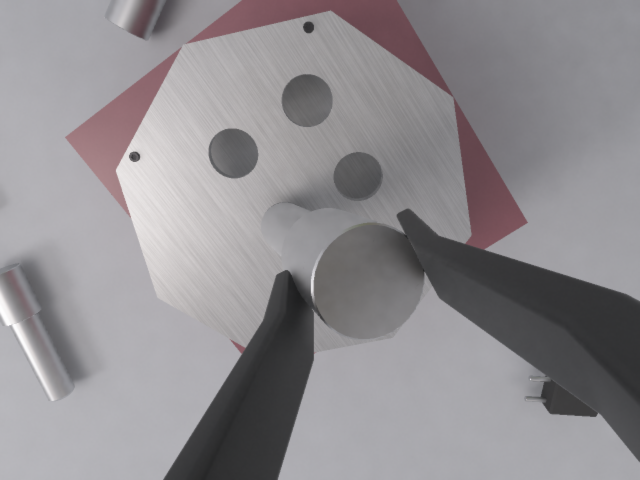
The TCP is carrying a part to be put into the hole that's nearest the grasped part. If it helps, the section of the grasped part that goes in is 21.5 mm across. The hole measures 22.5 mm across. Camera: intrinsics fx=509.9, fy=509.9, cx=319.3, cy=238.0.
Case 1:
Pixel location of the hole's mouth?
(285, 225)

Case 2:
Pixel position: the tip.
(283, 225)

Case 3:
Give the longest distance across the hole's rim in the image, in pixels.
48

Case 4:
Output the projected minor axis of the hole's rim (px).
46

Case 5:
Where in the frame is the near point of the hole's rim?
(291, 202)

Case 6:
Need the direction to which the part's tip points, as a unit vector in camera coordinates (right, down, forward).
[-0.26, -0.15, 0.96]

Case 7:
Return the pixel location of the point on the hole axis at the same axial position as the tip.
(284, 230)

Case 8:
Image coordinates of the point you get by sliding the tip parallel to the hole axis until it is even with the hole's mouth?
(285, 221)

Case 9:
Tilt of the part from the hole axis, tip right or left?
left

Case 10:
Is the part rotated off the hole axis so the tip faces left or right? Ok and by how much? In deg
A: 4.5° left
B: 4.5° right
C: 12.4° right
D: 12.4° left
D

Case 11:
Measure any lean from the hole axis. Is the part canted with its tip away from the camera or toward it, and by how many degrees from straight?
Tip away from the camera, 11.6°

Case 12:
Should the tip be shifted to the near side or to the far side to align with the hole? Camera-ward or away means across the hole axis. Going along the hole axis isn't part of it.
far side
